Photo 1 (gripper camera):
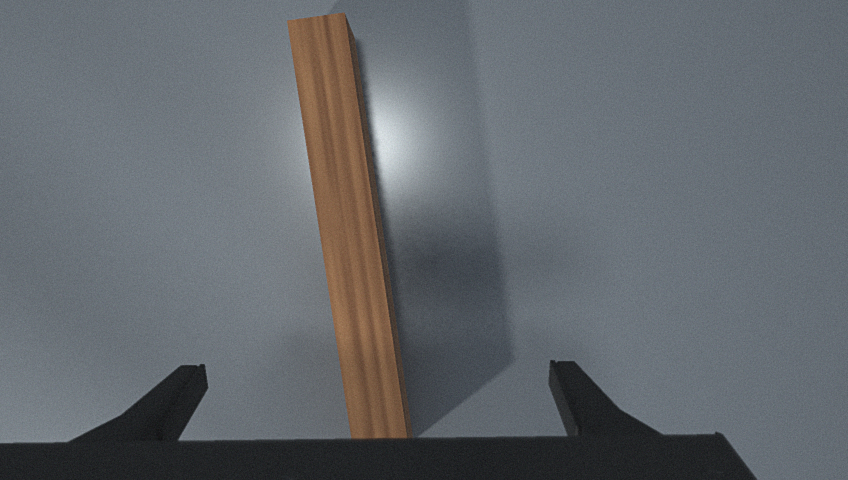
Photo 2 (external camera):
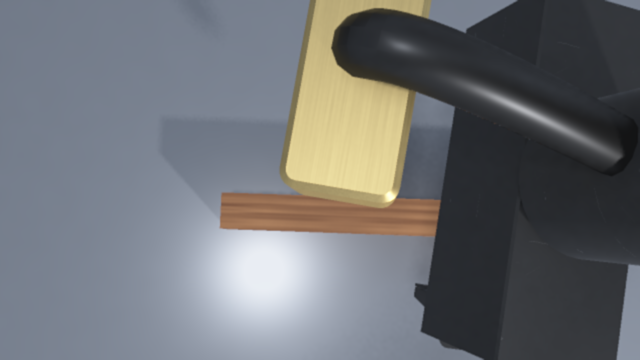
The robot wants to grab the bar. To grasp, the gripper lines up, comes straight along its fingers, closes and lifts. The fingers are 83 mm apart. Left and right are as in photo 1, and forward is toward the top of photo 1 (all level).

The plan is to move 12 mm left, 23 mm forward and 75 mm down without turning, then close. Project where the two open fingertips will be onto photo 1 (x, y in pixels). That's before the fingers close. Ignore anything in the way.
(243, 252) and (471, 250)

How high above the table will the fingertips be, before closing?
17 mm

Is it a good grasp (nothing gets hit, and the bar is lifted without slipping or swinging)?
Yes.

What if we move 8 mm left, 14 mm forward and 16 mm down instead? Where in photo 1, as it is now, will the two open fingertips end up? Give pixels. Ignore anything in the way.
(195, 306) and (506, 302)

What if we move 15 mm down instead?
(226, 358) and (536, 355)

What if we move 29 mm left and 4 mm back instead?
(85, 392) and (428, 388)

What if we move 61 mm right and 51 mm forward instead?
(461, 164) and (809, 161)
